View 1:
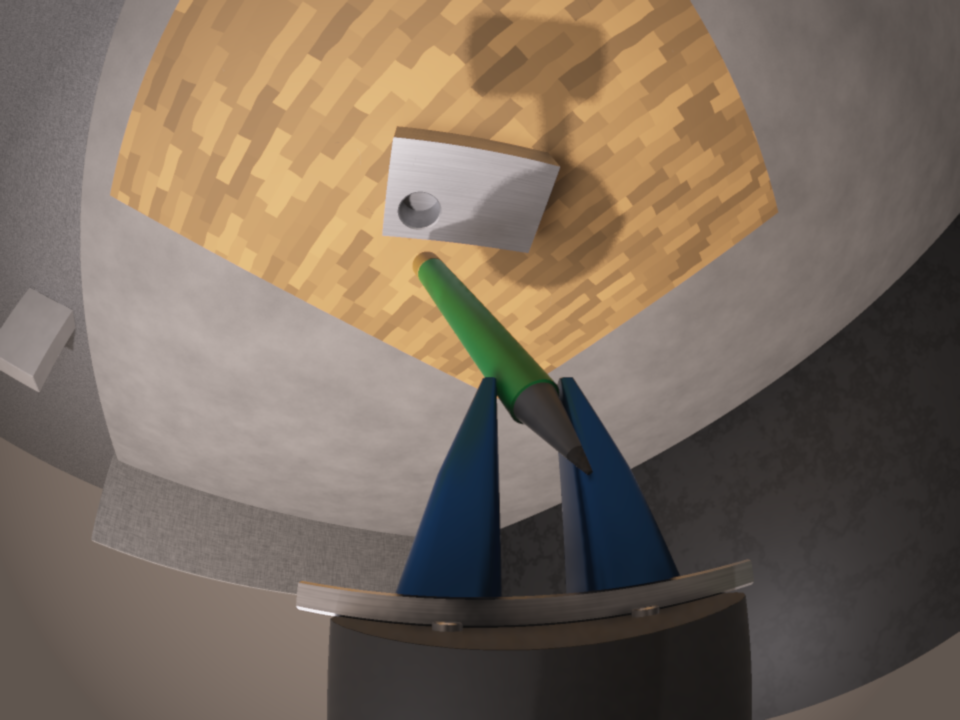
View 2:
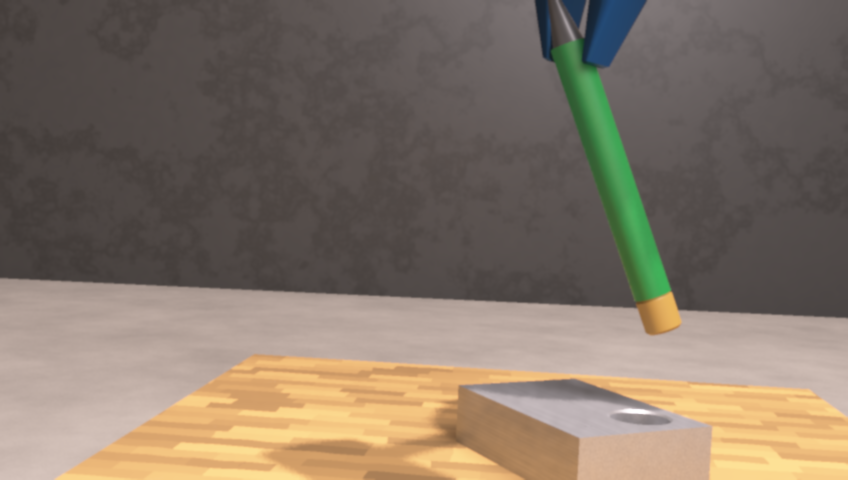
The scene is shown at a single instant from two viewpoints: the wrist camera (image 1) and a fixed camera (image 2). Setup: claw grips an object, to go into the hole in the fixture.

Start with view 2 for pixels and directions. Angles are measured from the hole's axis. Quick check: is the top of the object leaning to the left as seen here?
Yes.
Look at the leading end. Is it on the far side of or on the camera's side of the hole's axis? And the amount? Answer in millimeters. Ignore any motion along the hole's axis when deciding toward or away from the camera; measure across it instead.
Far side, 12 mm
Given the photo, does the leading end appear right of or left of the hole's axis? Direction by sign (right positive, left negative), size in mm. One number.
+7
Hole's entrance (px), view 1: (419, 211)
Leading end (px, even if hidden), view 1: (425, 264)
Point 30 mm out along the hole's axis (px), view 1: (419, 241)
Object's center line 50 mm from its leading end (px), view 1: (458, 305)
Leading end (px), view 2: (664, 329)
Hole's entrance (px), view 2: (640, 417)
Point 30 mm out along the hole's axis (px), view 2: (645, 332)
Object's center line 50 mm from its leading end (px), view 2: (620, 197)
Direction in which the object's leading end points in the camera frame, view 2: [0.32, 0.95, 0.03]
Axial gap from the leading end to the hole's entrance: 30 mm
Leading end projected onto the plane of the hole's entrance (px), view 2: (659, 411)
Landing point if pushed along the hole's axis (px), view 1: (425, 232)
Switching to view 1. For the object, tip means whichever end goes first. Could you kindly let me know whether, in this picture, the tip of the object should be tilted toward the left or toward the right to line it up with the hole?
The tip should be tilted toward the right.
